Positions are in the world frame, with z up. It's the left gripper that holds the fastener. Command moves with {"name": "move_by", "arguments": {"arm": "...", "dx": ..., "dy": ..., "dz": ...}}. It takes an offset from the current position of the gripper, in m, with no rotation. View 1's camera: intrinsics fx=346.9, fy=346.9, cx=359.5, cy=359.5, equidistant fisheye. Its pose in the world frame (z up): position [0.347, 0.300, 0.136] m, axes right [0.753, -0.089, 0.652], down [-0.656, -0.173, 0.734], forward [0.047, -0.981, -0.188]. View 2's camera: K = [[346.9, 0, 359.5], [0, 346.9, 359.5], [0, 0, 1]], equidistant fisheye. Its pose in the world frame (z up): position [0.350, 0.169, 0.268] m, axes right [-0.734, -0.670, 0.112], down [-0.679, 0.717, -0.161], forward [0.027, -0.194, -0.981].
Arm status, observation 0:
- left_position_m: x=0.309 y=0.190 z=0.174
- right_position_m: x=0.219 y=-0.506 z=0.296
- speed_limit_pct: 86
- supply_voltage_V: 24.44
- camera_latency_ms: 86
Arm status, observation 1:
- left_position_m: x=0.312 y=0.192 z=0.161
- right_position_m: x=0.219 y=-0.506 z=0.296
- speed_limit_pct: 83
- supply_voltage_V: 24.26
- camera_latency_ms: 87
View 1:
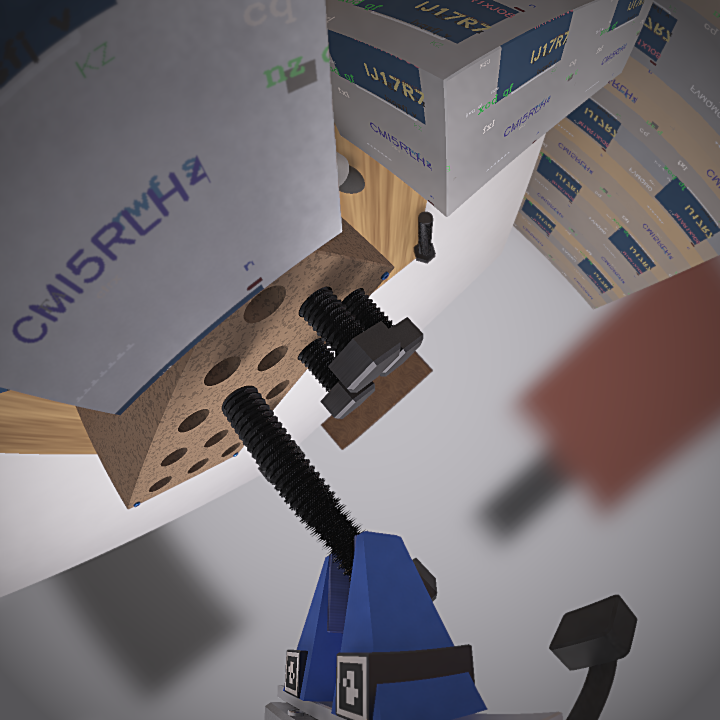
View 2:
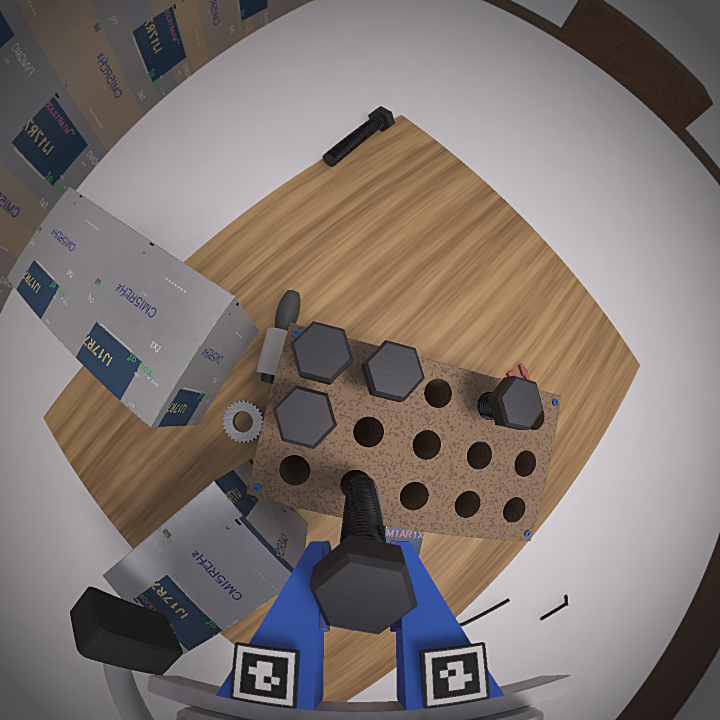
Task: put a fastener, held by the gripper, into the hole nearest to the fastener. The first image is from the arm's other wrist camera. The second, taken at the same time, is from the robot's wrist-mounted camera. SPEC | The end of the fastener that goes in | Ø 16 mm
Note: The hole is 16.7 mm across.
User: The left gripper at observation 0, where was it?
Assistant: x=0.309 y=0.190 z=0.174

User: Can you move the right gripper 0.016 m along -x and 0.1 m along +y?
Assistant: {"name": "move_by", "arguments": {"arm": "right", "dx": -0.016, "dy": 0.100, "dz": 0.000}}

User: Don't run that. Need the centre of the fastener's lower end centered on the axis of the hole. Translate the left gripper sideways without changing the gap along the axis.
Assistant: {"name": "move_by", "arguments": {"arm": "left", "dx": 0.002, "dy": 0.001, "dz": 0.000}}
